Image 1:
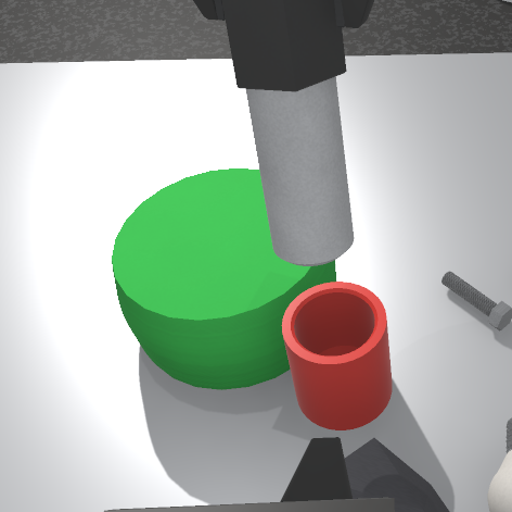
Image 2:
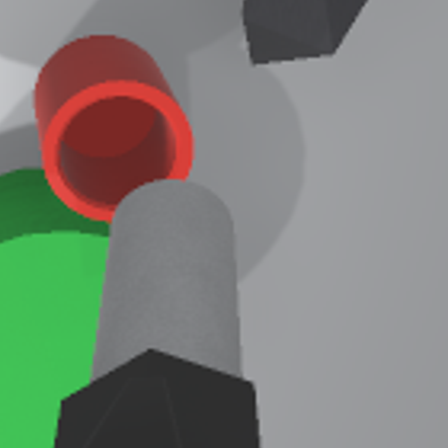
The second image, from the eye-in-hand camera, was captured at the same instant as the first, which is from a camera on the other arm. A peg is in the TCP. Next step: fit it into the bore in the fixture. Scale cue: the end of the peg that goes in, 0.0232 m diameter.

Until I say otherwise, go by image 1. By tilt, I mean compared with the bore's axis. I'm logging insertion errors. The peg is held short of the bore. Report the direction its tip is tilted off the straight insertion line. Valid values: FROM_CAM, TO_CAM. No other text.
TO_CAM
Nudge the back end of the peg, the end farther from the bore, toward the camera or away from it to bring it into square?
Toward the camera
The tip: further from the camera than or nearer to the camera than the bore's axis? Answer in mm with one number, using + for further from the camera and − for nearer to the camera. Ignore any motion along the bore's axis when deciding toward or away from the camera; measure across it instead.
-4
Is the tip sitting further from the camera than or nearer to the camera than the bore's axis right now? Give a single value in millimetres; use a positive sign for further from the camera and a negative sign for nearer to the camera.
-4
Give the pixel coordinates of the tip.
[314, 247]
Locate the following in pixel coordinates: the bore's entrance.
[334, 321]
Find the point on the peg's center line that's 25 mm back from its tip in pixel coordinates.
[303, 169]
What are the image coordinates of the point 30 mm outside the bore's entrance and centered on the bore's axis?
[324, 257]
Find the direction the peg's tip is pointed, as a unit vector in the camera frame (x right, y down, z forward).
[0.07, 0.86, 0.51]
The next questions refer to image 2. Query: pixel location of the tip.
[172, 226]
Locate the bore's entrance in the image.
[119, 153]
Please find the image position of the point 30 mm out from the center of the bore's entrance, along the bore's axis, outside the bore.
[139, 210]
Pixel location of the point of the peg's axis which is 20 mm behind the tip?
[170, 289]
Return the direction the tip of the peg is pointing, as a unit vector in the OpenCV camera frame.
[-0.03, -0.51, 0.86]
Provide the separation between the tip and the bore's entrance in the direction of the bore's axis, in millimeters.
39
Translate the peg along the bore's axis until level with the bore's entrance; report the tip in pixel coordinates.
[142, 150]
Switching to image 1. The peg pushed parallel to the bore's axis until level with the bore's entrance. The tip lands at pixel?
[328, 333]
